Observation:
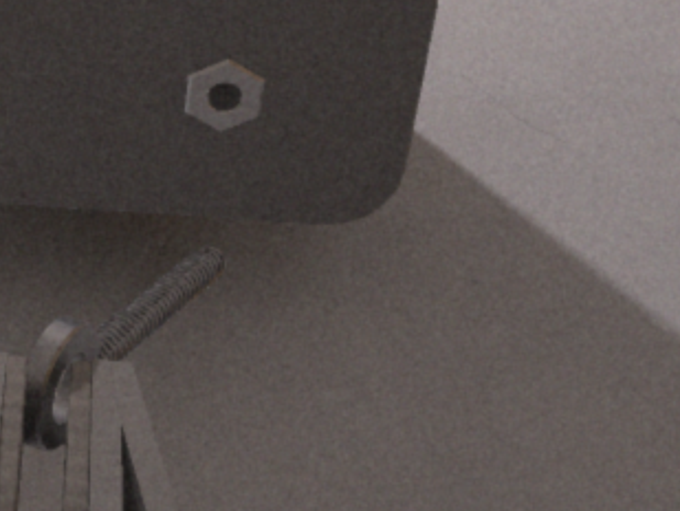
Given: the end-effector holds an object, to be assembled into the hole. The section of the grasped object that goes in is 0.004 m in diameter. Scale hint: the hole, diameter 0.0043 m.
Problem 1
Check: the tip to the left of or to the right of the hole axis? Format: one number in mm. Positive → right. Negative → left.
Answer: -3.0

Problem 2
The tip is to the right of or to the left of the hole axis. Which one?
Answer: left

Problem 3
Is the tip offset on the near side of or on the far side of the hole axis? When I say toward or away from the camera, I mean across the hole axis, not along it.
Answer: near side

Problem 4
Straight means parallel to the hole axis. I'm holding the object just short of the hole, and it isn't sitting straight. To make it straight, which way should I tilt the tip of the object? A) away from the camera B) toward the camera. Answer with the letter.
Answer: B

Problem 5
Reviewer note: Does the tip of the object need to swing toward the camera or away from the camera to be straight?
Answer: The tip needs to swing 18° toward the camera.

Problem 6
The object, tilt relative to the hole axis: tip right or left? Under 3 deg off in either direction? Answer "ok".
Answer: right

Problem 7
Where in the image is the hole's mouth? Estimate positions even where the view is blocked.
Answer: (224, 97)

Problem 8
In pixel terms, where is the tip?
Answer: (210, 261)

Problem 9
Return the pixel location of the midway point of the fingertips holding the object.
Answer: (46, 402)

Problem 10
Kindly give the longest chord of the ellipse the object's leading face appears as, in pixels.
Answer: 36

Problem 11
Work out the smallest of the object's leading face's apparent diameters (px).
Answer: 30

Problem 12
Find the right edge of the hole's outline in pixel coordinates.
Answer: (241, 96)

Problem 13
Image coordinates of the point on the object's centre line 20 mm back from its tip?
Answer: (129, 327)

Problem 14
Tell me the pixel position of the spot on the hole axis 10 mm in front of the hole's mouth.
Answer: (228, 140)

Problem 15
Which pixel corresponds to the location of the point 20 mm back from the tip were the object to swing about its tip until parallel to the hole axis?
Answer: (218, 383)

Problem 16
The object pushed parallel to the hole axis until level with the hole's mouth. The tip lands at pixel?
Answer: (199, 86)
